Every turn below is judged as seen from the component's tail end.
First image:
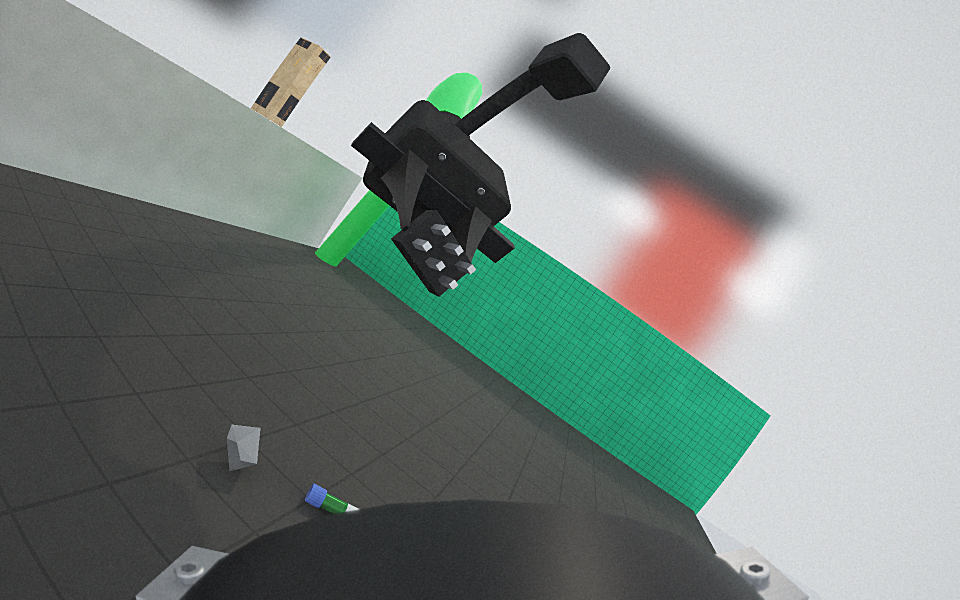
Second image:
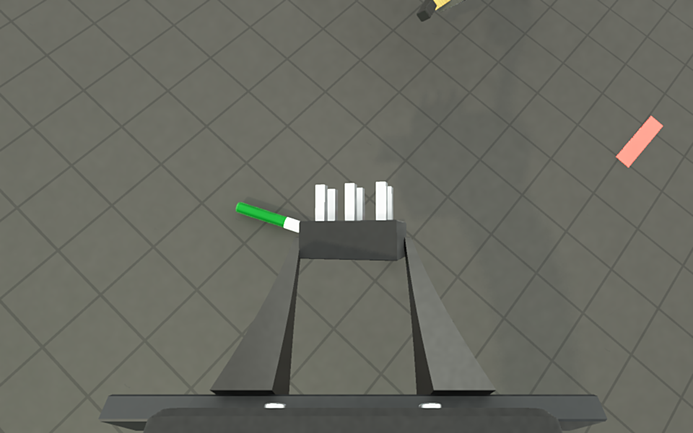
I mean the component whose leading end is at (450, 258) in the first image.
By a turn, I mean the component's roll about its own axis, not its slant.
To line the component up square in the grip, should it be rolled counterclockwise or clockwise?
clockwise
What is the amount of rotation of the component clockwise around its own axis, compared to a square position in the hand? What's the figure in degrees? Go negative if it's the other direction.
-17
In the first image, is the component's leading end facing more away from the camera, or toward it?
toward
